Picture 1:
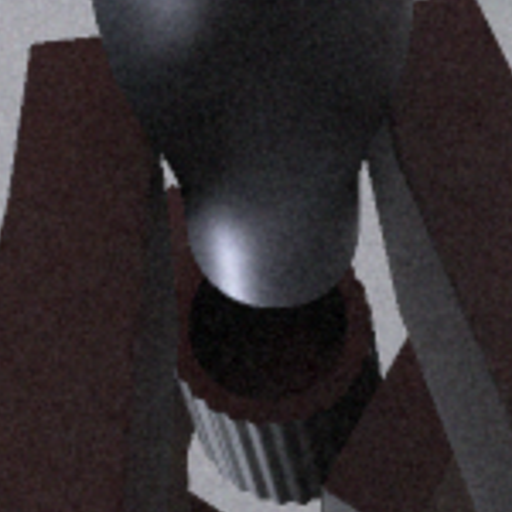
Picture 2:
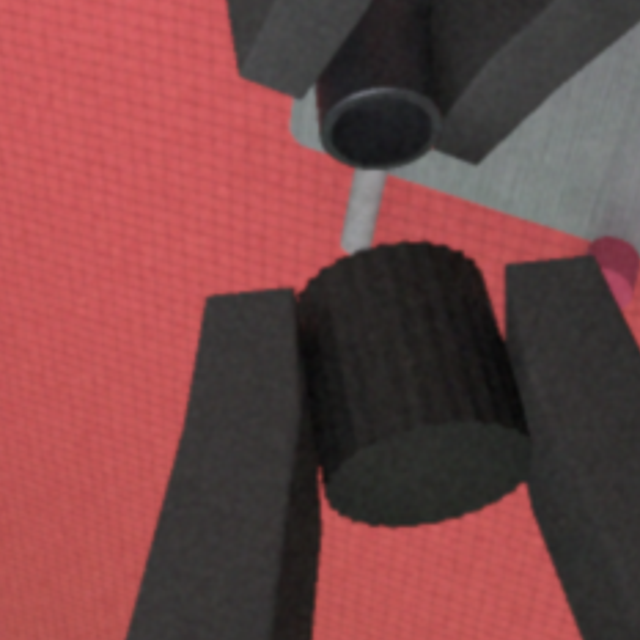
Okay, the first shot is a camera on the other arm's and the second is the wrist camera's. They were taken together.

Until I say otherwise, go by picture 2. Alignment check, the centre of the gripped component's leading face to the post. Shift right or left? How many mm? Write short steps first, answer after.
Leading end at (388, 300), post at (381, 132)
Gap along the axis ≈ 25.0 mm
Pushed straight on, it lands at (366, 134)
Its miss has a component of 15.0 px left
Scale that way ≈ 7.82 px/mm
Offset = 15.0 / 7.82 = 1.9 mm
So: right, 1.9 mm
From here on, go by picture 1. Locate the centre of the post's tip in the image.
(272, 226)
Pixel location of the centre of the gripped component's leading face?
(266, 321)
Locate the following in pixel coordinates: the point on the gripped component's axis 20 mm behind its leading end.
(287, 399)
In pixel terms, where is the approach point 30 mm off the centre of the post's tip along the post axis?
(283, 349)
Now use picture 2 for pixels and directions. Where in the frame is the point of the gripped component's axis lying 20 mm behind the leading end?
(427, 462)
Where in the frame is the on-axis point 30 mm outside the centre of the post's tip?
(410, 336)
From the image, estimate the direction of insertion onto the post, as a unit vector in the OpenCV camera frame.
[-0.05, -0.71, 0.70]
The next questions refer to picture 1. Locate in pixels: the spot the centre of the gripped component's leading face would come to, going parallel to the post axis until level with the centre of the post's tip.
(255, 216)
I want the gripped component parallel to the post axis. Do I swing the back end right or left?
left
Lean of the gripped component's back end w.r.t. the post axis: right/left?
right
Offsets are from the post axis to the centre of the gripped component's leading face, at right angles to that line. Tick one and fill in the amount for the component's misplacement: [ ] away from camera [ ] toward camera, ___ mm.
Away from camera, 1.1 mm
